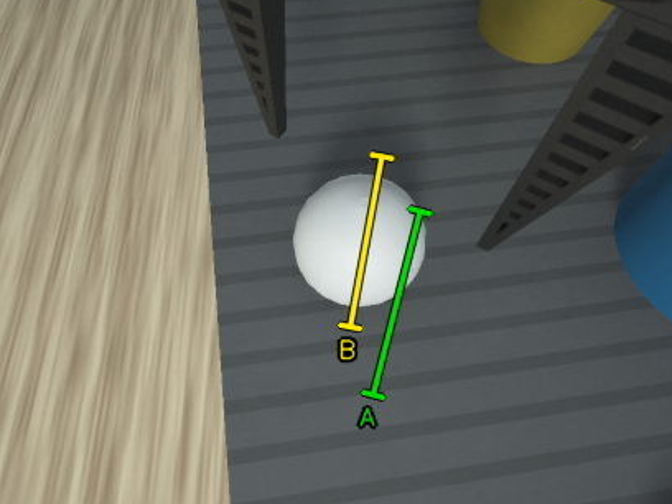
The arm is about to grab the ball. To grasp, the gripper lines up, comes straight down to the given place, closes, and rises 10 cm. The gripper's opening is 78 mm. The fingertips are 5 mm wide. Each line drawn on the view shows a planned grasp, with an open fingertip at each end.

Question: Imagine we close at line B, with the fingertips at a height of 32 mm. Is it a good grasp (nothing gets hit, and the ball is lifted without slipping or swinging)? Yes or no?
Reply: Yes
